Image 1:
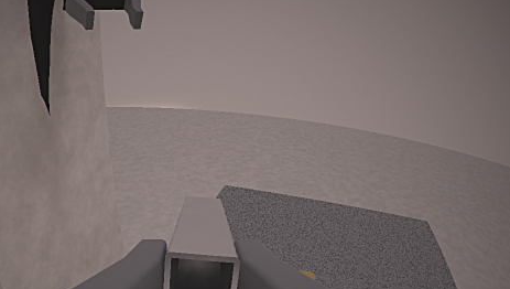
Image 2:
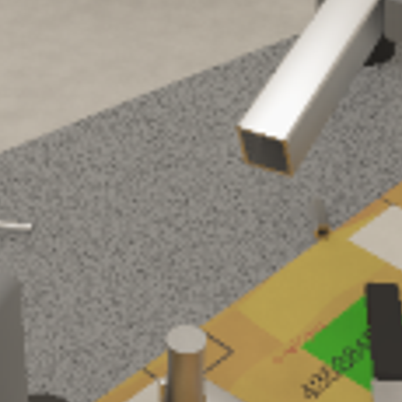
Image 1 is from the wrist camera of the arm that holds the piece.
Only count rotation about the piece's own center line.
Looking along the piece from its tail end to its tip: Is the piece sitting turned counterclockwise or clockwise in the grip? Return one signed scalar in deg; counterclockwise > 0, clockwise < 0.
-5
